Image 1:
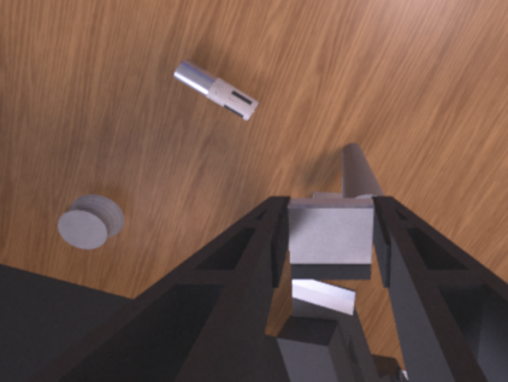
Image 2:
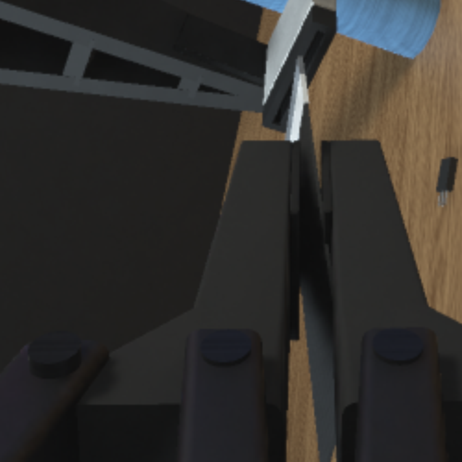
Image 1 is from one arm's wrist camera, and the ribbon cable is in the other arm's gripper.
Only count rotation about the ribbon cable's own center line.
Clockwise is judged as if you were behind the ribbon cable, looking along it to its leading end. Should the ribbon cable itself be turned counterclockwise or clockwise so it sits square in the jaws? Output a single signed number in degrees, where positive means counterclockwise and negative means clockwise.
6.8
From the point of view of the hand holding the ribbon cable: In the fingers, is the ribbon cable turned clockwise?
Yes
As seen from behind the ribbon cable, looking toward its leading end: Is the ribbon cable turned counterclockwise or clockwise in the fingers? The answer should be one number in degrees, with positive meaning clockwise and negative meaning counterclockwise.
6.8
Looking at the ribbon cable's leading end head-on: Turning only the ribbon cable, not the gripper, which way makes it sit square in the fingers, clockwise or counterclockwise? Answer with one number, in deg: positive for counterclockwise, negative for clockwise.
-6.8
